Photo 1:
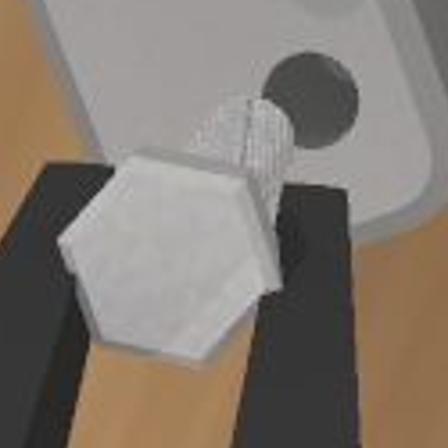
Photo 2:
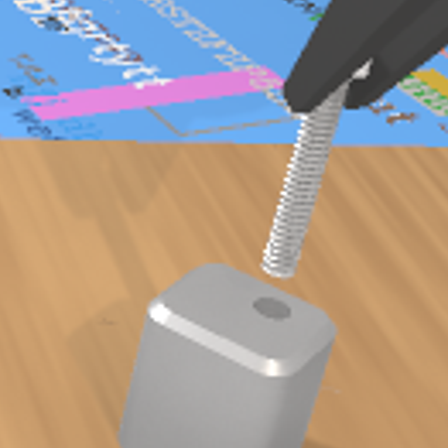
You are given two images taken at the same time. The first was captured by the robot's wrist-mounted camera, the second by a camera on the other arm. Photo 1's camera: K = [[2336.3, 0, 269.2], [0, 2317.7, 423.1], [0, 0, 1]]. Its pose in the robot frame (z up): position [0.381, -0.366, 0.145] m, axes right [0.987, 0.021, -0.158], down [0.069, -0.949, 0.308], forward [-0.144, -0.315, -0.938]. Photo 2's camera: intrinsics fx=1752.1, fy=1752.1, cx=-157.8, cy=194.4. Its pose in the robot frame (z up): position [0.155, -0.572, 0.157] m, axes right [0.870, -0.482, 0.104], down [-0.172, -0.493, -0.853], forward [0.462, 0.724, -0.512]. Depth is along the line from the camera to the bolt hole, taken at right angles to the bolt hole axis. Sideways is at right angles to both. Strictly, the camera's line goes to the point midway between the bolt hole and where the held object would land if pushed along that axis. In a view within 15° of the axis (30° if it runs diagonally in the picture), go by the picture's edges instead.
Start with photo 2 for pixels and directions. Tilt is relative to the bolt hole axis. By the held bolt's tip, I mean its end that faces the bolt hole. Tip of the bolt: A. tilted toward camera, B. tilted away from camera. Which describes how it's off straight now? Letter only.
A
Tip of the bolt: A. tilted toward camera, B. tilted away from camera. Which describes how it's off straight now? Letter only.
A
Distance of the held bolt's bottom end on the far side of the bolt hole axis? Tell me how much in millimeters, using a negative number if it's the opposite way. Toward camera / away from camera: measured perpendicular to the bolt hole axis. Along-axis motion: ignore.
-2.6
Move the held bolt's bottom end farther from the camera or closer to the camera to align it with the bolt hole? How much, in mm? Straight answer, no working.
2.6 mm farther
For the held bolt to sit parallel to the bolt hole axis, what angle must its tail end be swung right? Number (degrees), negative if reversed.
0
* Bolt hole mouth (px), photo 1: [310, 100]
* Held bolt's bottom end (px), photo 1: [250, 140]
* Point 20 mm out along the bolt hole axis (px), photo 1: [262, 159]
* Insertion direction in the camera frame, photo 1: [0.16, -0.31, 0.94]
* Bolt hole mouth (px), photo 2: [272, 308]
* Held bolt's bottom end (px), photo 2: [277, 270]
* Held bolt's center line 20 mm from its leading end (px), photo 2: [307, 166]
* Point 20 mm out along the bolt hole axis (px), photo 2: [299, 212]
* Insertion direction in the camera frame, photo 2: [-0.10, 0.85, 0.51]
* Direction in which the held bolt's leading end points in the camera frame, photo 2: [-0.14, 0.89, 0.43]
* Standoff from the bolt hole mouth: 9.3 mm
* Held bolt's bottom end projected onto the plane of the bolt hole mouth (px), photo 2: [265, 314]
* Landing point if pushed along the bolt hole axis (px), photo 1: [272, 114]
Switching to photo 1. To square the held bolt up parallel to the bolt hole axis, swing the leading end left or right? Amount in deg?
4 deg right
